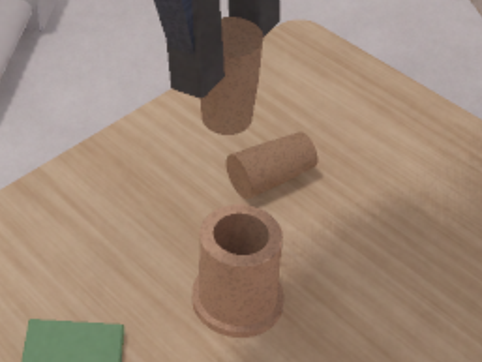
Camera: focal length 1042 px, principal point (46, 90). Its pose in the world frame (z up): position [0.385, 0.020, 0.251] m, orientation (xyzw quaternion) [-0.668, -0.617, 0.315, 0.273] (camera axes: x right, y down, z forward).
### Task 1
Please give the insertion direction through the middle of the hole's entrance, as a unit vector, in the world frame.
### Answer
[0.00, 0.00, -1.00]

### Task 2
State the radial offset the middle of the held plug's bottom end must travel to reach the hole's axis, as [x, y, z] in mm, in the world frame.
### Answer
[0.0, 5.2, 0.0]

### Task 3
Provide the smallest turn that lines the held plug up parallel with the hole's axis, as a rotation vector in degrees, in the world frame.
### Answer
[0, 0, 0]

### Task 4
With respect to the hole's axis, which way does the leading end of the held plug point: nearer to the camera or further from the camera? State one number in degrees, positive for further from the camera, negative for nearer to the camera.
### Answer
0

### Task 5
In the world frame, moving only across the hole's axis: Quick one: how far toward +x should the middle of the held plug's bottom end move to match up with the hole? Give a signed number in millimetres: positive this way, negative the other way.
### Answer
0.0

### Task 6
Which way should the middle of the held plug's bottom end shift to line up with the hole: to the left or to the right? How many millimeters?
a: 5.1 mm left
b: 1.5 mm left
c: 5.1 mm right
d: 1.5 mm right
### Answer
c

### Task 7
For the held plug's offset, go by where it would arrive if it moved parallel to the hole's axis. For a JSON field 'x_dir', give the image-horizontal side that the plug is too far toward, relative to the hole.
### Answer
left

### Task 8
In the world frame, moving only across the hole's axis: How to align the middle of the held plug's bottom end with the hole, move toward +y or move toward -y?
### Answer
+y
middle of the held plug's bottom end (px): (226, 118)
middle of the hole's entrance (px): (241, 233)
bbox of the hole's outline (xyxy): [213, 213, 269, 255]
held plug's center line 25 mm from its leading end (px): (229, 38)
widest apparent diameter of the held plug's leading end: 50 px
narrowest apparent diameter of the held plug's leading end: 33 px
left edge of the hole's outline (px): (213, 231)
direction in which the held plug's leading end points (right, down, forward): [0.08, 0.75, 0.65]
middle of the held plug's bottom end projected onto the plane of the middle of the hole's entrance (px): (222, 235)
